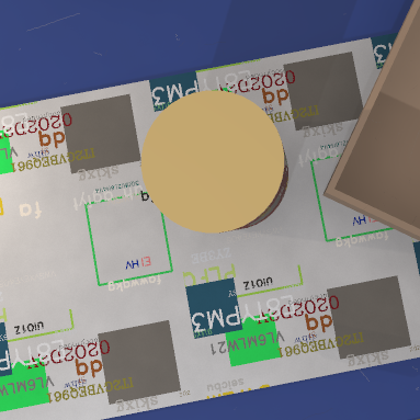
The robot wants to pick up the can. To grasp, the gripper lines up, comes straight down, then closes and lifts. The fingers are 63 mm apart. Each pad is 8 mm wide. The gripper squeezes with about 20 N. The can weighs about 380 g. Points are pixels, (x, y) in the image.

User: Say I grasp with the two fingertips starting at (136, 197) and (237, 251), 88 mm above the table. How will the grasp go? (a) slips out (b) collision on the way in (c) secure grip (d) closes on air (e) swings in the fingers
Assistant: a
